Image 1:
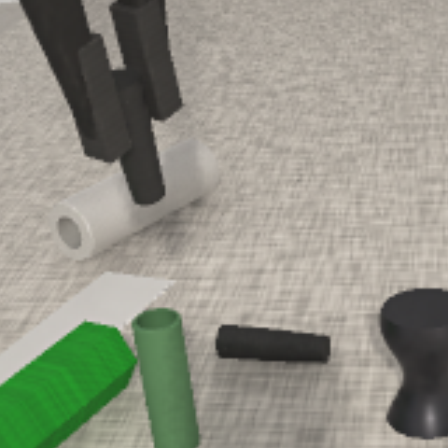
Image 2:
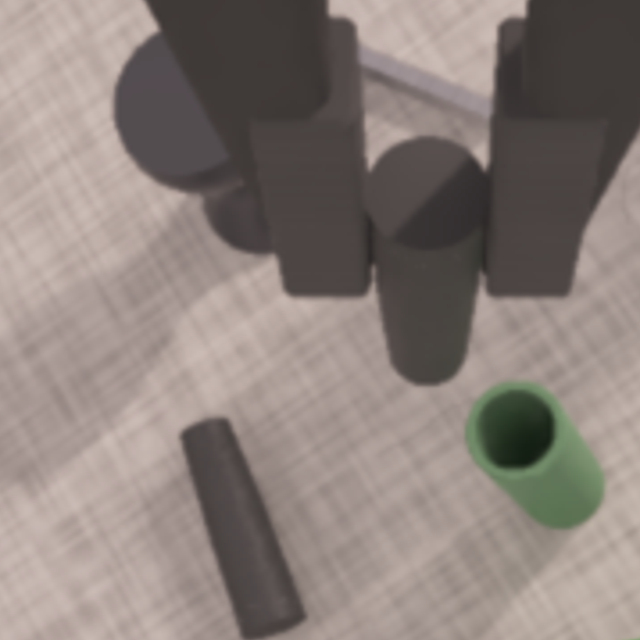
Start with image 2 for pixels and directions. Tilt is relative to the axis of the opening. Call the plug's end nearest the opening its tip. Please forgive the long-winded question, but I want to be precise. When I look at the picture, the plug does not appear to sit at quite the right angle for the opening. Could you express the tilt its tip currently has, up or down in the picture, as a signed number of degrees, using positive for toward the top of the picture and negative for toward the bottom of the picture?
-7°
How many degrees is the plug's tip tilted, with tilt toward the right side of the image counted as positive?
-14°
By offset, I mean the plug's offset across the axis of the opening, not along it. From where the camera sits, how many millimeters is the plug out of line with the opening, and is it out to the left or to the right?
4 mm, to the left
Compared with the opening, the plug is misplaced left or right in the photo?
Left
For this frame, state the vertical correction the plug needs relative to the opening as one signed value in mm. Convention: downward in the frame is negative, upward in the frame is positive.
-2 mm
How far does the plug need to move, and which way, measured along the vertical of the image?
2 mm toward the bottom
